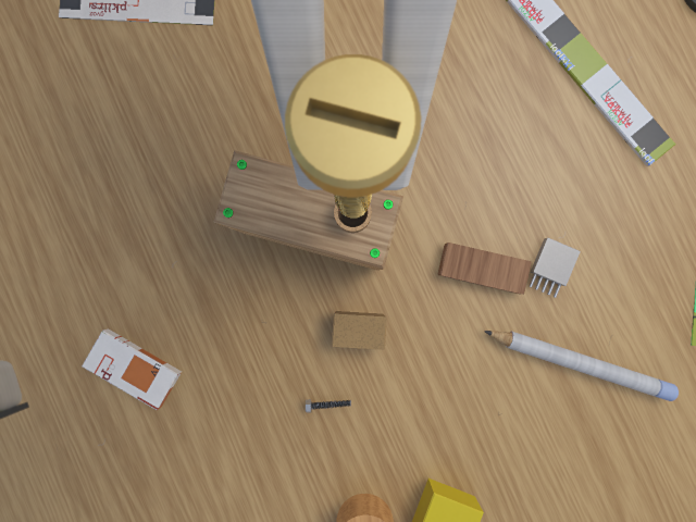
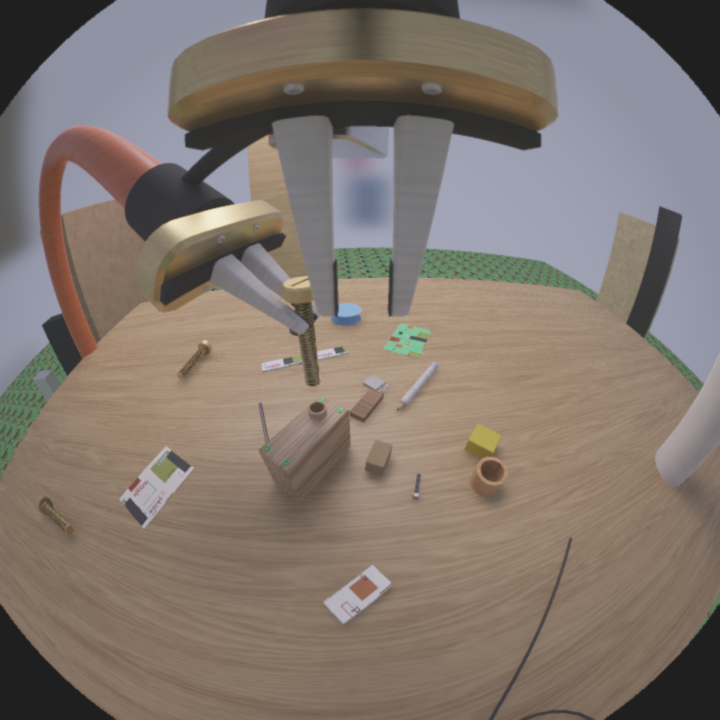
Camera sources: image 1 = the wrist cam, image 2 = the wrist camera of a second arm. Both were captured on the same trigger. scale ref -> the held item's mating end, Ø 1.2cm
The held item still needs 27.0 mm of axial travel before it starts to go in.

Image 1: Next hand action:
It's lined up and straight, so guide it straight in.
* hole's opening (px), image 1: (352, 212)
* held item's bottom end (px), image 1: (352, 201)
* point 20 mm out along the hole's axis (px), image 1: (352, 204)
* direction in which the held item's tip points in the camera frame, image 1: [0.01, 0.04, 1.00]
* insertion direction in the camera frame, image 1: [0.01, 0.03, 1.00]
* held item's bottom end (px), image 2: (313, 382)
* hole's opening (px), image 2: (317, 407)
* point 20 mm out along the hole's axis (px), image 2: (314, 389)
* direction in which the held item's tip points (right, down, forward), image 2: [0.01, 0.81, 0.59]
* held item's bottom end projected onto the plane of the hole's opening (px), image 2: (317, 407)
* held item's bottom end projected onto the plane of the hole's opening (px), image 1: (352, 212)
